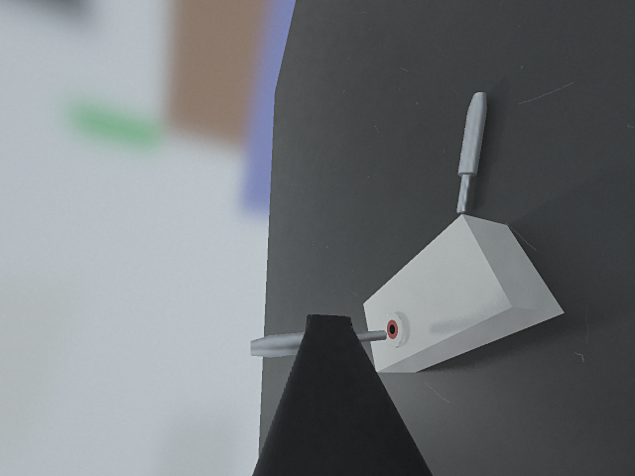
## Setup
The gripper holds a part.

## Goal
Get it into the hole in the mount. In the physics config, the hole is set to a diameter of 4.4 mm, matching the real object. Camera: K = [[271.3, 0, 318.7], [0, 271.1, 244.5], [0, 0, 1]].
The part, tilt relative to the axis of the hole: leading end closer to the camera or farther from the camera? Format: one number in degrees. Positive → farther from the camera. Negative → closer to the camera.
-6
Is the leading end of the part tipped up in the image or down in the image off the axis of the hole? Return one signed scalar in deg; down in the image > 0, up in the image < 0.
-8
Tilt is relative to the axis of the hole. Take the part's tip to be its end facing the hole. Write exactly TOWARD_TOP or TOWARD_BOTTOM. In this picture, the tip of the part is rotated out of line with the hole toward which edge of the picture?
TOWARD_TOP
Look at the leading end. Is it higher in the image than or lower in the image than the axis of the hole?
Lower
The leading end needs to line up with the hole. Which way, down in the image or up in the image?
Up
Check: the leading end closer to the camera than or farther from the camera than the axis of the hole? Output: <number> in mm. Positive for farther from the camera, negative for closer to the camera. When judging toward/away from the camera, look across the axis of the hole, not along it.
-7
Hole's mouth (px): [392, 329]
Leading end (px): [385, 334]
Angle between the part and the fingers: 75 degrees
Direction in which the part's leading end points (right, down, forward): [0.96, 0.00, 0.26]
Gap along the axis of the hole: 9 mm
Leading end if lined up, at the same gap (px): [375, 328]
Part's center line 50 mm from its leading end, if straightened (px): [267, 328]
